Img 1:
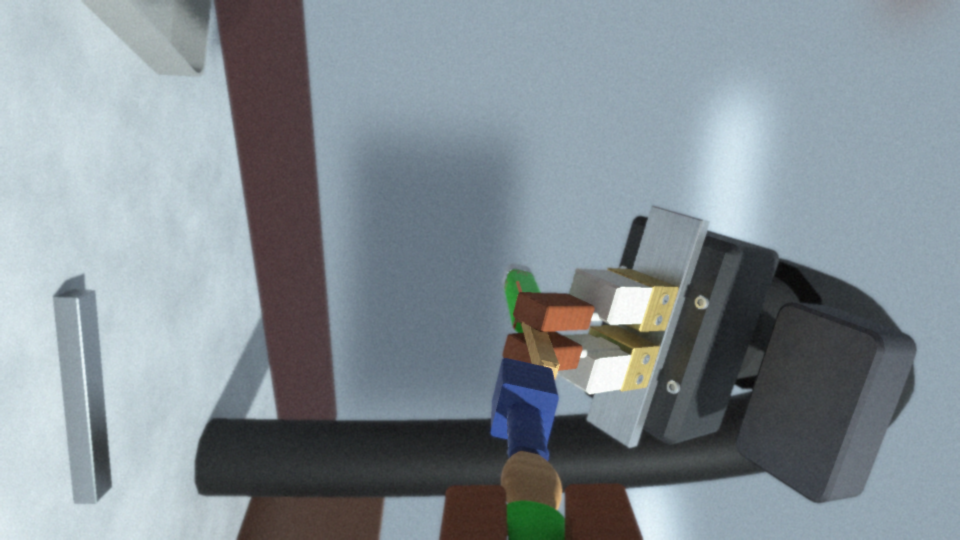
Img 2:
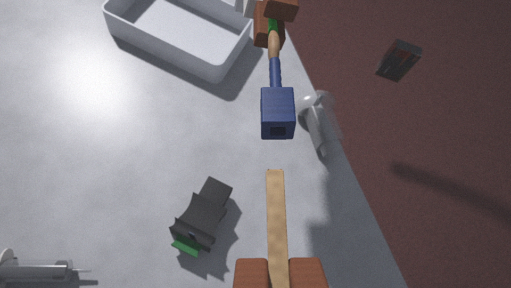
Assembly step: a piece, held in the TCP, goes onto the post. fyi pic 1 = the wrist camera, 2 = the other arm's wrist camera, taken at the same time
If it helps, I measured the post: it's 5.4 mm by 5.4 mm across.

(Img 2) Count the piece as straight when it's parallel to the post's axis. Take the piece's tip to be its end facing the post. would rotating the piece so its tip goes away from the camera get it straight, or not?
yes
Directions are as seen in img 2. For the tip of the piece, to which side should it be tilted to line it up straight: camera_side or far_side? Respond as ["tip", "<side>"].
["tip", "far_side"]
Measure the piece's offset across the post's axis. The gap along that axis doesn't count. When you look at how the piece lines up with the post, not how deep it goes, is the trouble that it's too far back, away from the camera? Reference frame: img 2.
Yes
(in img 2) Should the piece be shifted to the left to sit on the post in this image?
Yes
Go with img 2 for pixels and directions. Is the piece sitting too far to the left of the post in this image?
No
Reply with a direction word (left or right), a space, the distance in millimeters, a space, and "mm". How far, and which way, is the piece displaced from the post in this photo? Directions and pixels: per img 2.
right 1.8 mm
